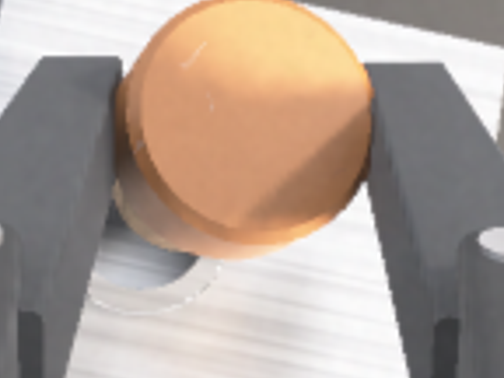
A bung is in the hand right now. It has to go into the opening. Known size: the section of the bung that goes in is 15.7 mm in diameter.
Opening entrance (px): [142, 222]
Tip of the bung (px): [182, 179]
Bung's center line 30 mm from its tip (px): [256, 114]
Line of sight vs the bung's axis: 16°
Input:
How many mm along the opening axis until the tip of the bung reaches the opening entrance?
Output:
Can't tell exactly from nearly end-on: about 8 to 27 mm. A side view would settle it.
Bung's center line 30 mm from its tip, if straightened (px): [198, 88]
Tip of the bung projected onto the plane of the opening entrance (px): [173, 232]
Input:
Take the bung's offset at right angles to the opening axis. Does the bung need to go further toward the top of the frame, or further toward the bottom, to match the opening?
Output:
Further toward the top
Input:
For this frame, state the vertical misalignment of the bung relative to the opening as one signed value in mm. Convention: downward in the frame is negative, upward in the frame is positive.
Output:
-1 mm
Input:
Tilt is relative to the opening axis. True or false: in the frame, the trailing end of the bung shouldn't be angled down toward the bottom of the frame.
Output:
True
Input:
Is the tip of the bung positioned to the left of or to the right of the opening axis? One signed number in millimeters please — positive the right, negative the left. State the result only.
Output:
4
